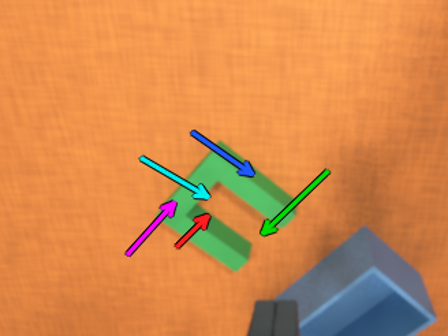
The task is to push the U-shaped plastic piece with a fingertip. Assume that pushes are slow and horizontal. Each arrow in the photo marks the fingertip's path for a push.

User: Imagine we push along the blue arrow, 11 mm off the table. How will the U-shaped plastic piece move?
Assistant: It slides, and turns clockwise by about 35° (seen from above).
